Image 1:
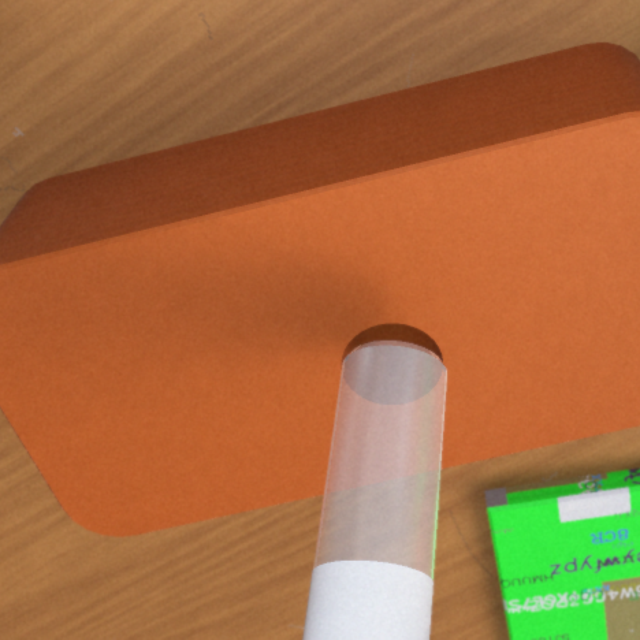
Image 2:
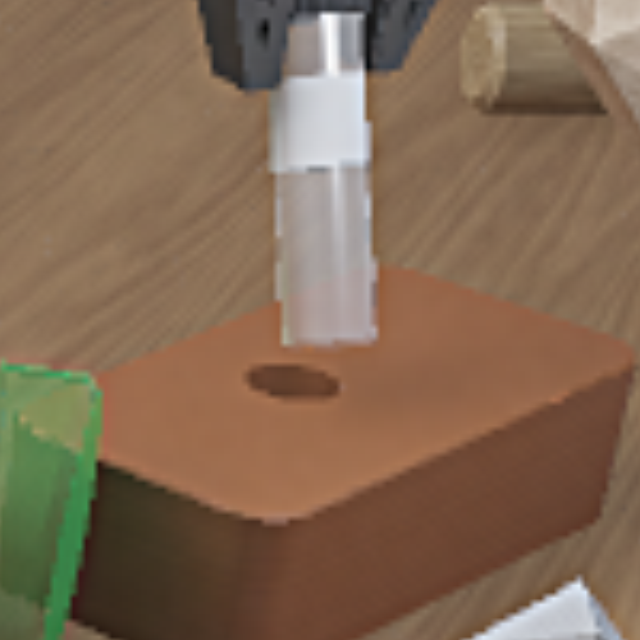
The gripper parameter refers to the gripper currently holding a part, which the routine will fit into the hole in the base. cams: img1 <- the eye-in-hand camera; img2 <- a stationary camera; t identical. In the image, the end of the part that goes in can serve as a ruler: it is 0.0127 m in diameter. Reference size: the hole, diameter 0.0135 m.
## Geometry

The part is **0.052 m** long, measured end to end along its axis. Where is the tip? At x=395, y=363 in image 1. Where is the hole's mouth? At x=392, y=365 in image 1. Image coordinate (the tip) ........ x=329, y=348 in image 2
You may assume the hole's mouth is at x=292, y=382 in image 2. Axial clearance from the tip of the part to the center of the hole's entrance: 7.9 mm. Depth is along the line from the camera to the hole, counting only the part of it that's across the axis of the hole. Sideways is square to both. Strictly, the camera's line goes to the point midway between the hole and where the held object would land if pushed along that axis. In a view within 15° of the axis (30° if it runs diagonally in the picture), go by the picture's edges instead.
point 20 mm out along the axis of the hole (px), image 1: x=392, y=473
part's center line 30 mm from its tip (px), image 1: x=367, y=624
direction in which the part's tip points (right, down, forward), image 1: [0.07, -0.81, 0.58]
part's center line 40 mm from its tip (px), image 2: x=315, y=65
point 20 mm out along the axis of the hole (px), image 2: x=317, y=253
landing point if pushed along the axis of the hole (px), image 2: x=319, y=399
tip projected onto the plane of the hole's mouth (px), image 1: x=395, y=326
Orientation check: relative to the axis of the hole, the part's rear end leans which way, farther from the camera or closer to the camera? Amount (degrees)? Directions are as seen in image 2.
farther, 23 degrees
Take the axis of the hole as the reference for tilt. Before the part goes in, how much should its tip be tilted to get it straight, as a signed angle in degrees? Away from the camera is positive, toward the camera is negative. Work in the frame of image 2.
+23°
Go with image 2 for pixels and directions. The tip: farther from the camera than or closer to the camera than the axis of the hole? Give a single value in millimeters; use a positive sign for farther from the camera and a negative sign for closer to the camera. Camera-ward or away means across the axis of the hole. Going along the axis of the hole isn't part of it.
-4.7
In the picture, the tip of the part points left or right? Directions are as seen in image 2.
right
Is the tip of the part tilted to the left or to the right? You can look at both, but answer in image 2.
The tip is tilted to the right.
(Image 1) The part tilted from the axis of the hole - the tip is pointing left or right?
right
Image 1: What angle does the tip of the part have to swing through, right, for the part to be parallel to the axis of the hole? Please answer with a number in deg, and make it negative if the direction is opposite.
-6
